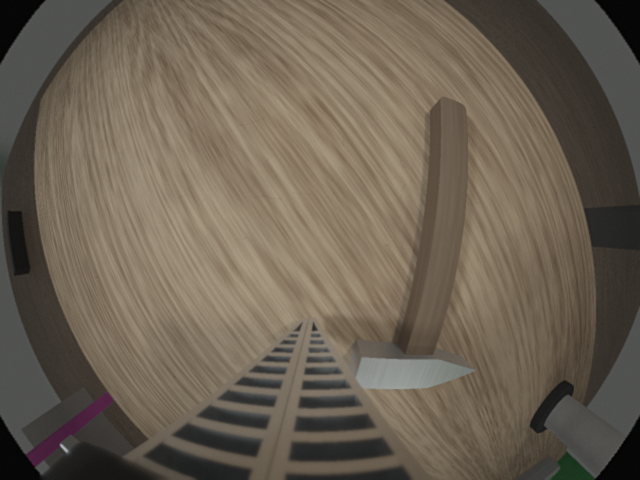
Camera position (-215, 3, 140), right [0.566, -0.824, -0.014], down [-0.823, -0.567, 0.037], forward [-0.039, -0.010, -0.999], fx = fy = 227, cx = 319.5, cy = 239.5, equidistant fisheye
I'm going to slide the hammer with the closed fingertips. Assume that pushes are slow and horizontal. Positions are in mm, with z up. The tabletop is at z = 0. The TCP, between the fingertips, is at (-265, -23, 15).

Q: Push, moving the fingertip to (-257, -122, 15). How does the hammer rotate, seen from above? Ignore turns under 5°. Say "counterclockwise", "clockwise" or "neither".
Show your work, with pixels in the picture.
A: The push goes from (309, 327) to (431, 380).
In the picture, it goes mostly right.
The center of mass is at (411, 351).
The push's line passes below the center of mass.
Pushing right, below the center of mass, turns it counterclockwise.
Answer: counterclockwise

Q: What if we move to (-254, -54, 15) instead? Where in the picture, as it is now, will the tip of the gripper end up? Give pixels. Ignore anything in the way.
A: (363, 338)

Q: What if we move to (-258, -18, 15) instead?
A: (309, 312)

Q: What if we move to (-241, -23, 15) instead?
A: (333, 295)
